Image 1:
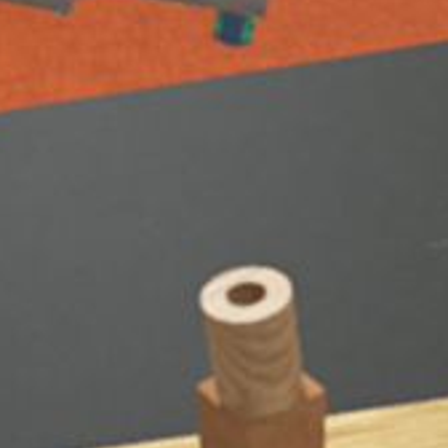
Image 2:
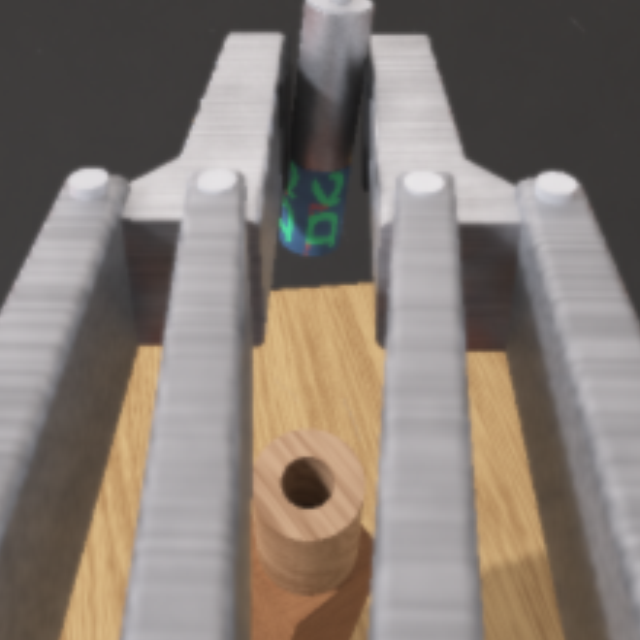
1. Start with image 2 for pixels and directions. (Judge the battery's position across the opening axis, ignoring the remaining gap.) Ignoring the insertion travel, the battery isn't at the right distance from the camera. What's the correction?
Bring it closer to the camera.
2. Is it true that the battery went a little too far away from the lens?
Yes
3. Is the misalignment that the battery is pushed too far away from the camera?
Yes
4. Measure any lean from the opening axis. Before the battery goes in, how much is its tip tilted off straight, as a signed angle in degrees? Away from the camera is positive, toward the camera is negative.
-17.2°
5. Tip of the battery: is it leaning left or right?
Left.
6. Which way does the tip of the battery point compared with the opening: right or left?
Left
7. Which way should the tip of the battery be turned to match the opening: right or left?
Right
